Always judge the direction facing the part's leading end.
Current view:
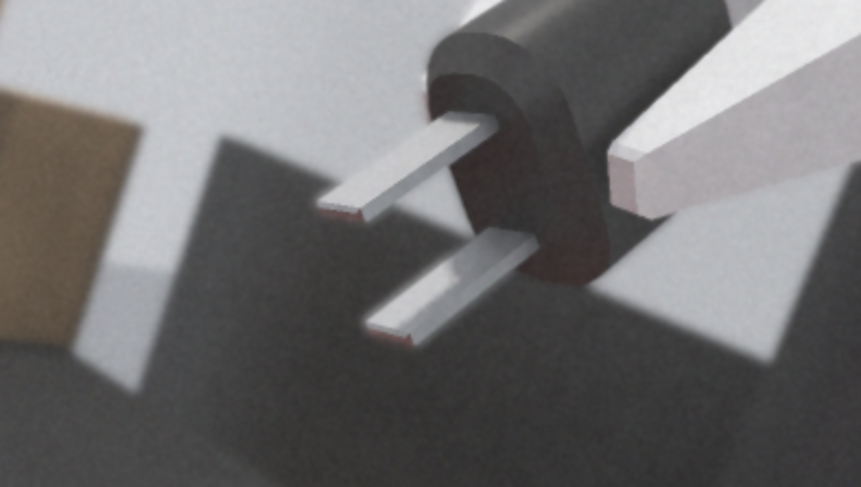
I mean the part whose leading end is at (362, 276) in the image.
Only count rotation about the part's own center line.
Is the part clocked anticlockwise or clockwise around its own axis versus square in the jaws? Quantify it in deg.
13° anticlockwise
